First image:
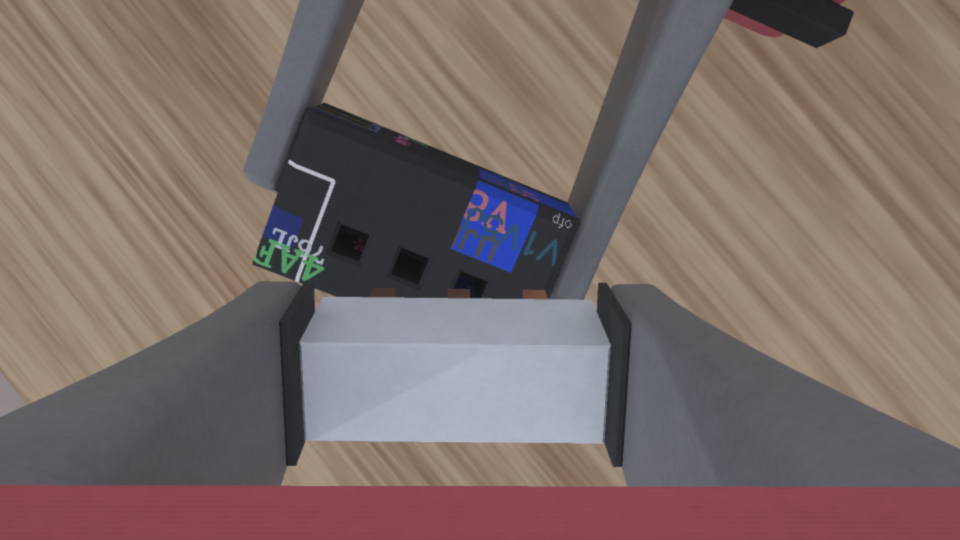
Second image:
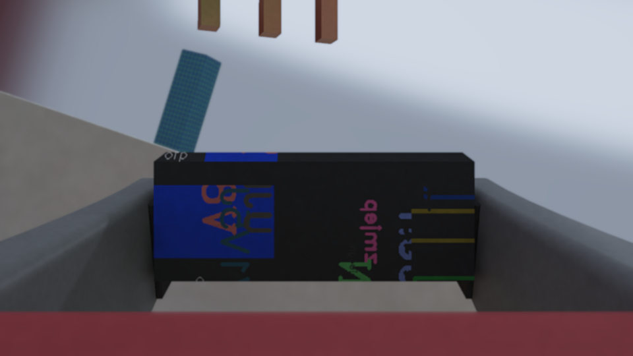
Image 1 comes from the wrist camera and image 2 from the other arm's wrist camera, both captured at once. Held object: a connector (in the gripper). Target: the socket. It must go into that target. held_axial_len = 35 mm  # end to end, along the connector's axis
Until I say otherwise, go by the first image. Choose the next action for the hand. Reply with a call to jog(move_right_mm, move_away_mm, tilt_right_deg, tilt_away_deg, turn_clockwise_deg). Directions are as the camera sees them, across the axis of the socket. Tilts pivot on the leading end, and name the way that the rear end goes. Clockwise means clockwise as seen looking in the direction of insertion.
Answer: jog(-9.0, 2.0, 1, -2, 22)
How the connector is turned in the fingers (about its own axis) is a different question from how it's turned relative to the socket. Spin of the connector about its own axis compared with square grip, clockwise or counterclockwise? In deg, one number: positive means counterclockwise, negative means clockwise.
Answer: 0
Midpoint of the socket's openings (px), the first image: (409, 267)
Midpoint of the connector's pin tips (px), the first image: (458, 299)
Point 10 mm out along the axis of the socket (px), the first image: (406, 282)
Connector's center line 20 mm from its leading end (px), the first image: (456, 346)
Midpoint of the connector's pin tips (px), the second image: (269, 35)
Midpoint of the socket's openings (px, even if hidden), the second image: (311, 155)
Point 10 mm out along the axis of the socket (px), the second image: (311, 106)
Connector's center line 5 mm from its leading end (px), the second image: (269, 9)
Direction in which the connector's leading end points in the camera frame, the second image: [0.00, 1.00, -0.03]
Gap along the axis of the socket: 23.5 mm
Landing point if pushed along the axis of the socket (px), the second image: (269, 154)
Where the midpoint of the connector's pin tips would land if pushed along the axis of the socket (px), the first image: (458, 262)
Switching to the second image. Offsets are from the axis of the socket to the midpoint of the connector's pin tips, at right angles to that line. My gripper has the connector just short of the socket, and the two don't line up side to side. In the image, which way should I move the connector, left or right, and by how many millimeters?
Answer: Right, 8.3 mm
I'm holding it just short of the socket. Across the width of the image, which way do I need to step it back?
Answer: To the right.
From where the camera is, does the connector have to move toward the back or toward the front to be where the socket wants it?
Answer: back
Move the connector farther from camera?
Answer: Yes
